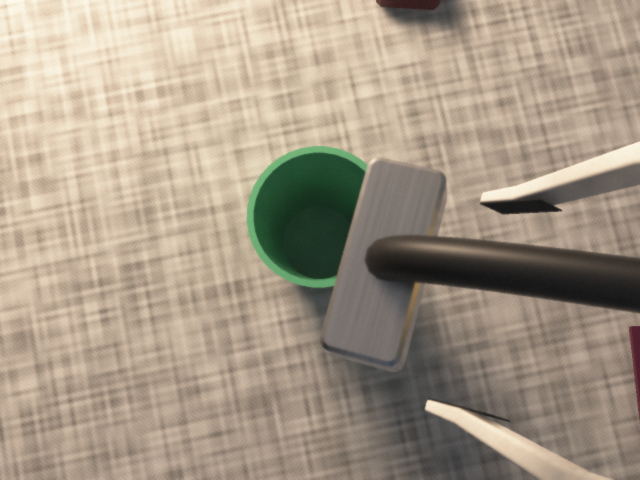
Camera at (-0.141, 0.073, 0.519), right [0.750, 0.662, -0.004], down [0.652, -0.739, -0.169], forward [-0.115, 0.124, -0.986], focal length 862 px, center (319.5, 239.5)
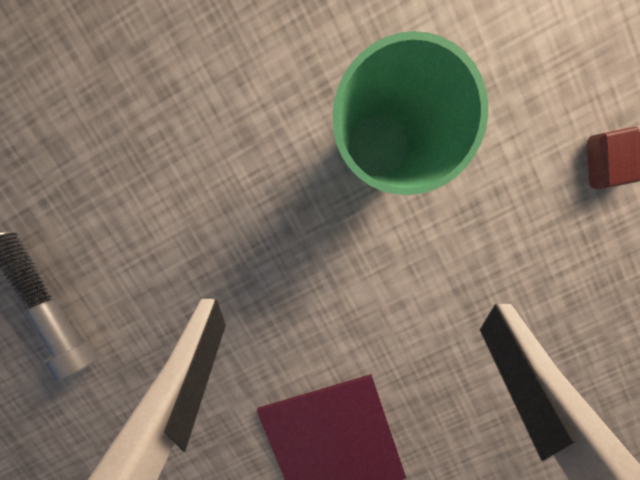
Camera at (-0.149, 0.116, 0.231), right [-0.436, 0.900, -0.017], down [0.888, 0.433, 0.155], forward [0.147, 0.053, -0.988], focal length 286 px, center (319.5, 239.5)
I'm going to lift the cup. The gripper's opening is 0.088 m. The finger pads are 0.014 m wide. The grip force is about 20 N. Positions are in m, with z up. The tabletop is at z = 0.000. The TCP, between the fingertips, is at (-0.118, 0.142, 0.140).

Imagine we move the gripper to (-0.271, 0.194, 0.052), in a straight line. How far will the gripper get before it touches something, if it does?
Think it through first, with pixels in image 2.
Path of the gripper's tip: (353, 314) to (541, 62)
Height above the table: 0.140 m to 0.052 m
After 0.153 m, a finger hits the cup at (441, 74).
Answer: About 0.153 m

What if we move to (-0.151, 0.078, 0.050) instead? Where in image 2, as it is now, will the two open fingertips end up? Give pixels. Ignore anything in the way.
(199, 164) and (341, 165)

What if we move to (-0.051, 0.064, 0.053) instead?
(121, 295) and (254, 297)
